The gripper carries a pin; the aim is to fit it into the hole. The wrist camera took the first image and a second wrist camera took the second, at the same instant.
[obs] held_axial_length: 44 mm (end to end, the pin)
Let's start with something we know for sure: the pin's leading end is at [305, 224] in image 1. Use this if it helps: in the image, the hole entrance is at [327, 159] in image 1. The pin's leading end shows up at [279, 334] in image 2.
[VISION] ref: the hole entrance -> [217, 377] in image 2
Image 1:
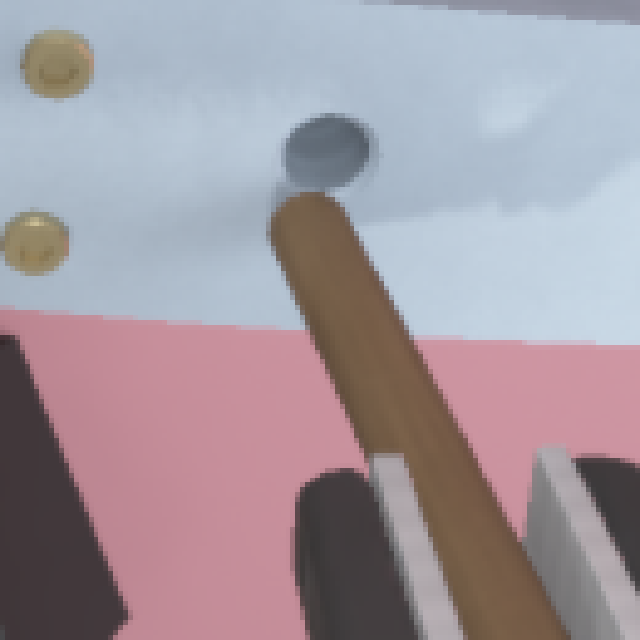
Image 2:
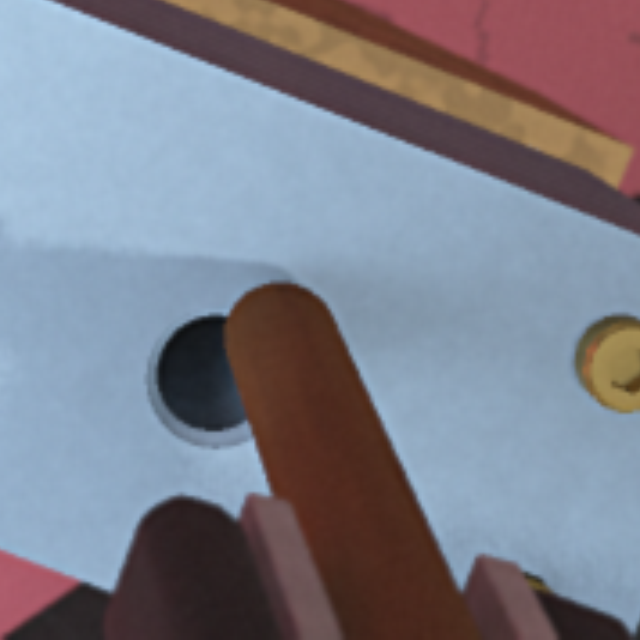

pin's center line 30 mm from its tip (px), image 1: [467, 556]
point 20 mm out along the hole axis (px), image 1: [380, 371]
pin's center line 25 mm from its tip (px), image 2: [378, 588]
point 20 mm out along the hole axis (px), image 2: [351, 564]
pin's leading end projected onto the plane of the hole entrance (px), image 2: [266, 318]
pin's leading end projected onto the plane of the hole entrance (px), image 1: [301, 203]
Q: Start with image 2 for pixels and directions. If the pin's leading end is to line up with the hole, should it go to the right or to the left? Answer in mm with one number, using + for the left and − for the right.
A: 2
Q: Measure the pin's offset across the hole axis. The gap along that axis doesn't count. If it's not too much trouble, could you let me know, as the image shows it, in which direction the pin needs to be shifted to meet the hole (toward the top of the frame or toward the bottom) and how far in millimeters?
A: Toward the bottom of the frame, 3 mm
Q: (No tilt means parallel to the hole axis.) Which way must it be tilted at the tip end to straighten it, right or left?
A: left
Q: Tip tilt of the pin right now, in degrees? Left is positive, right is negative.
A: -7.8°
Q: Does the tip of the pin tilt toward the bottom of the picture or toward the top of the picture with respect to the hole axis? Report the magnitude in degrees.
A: up, 1.0°
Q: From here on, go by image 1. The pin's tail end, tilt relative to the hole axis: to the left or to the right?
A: right
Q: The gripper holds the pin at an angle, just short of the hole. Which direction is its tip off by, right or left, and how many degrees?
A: Left, 7.8 degrees
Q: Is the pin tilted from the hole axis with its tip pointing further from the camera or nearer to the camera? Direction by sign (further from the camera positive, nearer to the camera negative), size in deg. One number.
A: 1.2
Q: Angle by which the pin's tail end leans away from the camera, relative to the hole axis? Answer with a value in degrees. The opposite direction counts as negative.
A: -1.2
